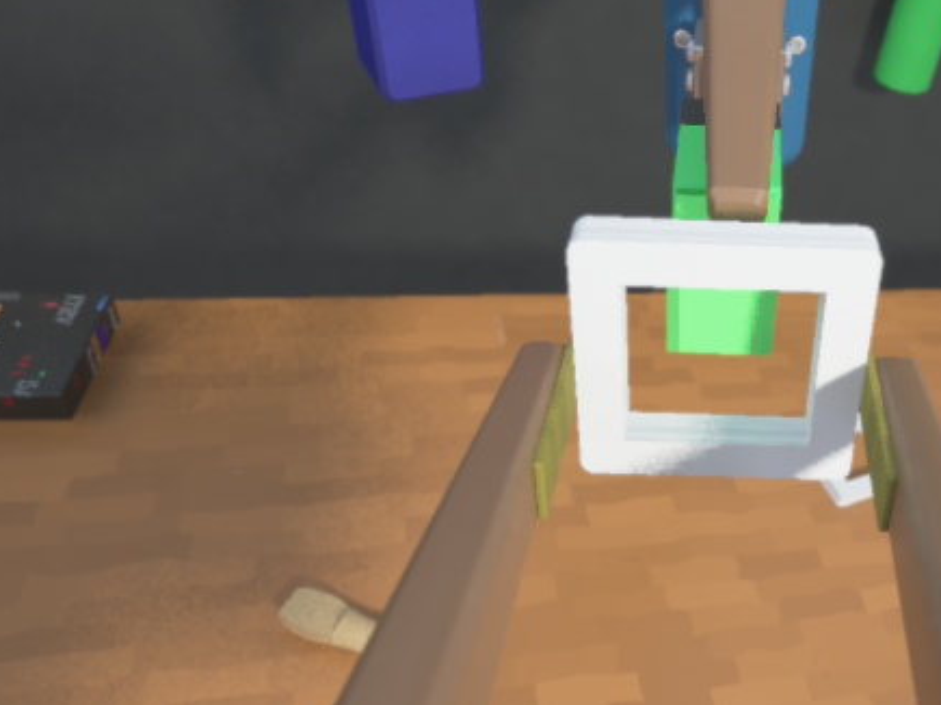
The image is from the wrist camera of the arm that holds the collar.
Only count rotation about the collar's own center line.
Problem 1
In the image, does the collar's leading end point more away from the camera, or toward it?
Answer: away
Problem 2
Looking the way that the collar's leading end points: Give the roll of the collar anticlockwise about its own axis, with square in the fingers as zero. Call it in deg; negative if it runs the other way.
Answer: 0
